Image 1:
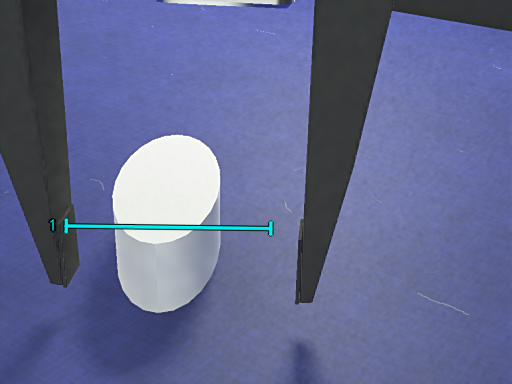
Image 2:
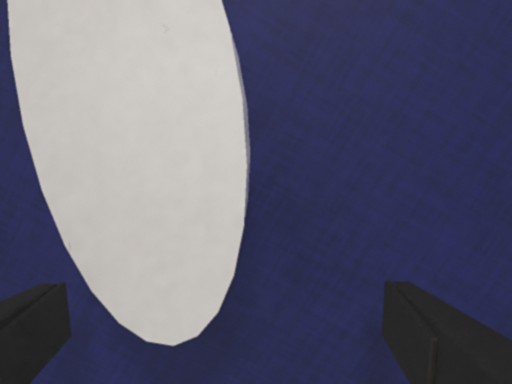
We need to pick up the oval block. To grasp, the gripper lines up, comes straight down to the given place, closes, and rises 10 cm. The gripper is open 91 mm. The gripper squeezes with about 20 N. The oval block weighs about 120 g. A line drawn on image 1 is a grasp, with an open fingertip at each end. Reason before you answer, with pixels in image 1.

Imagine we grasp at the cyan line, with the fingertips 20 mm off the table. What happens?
Open fingertips: (66, 225) and (270, 228)
Way in: clear.
The fingers overlap it by 14 mm from their tips.
Width at the pads: 45 mm
Once gripped, the pads press on it head-on.
Weight: about 120 g
Center of mass: (169, 213), 18 mm horizontally from the middle of where it's gripped
The pads can hold that.
Answer: It's held firmly, and lifts cleanly.
